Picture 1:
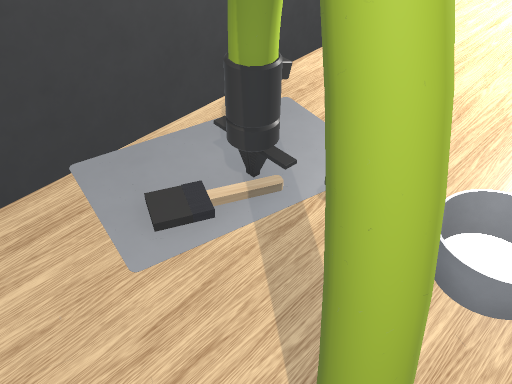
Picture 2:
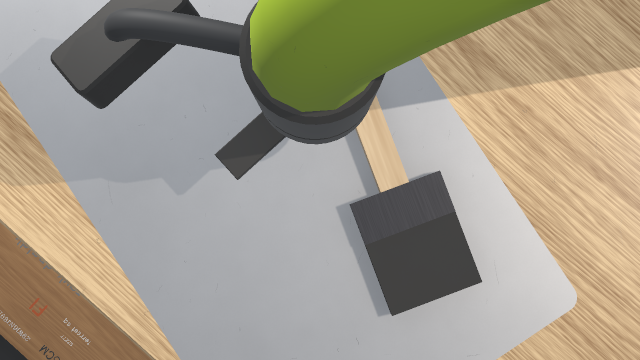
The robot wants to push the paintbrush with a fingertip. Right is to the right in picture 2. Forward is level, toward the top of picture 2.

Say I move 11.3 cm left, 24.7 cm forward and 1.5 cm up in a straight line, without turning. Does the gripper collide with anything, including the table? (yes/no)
no
